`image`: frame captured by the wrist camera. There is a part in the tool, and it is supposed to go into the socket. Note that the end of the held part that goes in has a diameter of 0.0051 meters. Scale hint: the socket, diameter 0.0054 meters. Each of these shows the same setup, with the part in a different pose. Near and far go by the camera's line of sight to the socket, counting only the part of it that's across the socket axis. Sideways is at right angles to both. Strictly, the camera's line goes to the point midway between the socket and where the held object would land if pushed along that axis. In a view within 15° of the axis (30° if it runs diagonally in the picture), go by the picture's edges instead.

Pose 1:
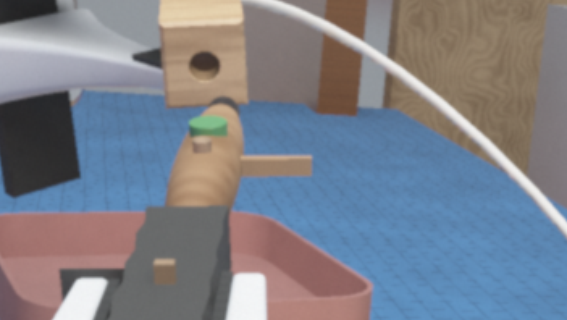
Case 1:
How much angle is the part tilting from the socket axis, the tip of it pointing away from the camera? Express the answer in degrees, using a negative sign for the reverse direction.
0.8
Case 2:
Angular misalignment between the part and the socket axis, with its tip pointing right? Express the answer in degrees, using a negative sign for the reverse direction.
6.5
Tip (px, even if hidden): [224, 109]
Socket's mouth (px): [204, 66]

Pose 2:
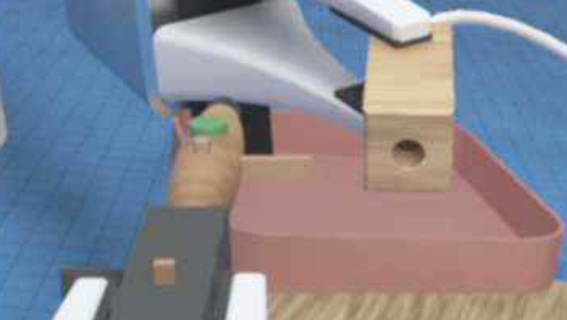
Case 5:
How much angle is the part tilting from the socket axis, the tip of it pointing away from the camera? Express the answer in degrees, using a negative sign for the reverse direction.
9.6
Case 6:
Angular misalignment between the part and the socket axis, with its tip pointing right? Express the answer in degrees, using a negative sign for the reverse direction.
-2.4
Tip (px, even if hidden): [224, 109]
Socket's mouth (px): [407, 154]

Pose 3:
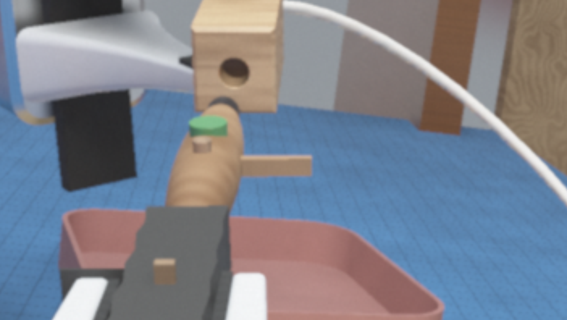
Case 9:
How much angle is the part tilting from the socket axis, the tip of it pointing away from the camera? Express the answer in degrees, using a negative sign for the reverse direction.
0.0
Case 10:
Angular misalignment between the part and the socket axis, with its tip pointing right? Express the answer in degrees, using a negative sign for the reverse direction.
0.0
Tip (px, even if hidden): [224, 109]
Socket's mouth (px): [234, 73]

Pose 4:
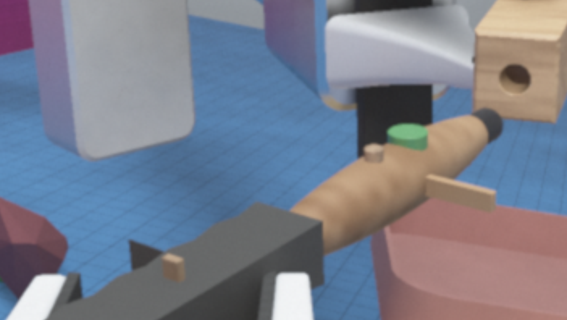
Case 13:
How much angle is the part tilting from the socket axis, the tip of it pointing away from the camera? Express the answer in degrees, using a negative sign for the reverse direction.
-8.8
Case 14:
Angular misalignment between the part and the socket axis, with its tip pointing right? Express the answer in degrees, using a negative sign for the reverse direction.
16.4
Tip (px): [490, 122]
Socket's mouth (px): [514, 79]
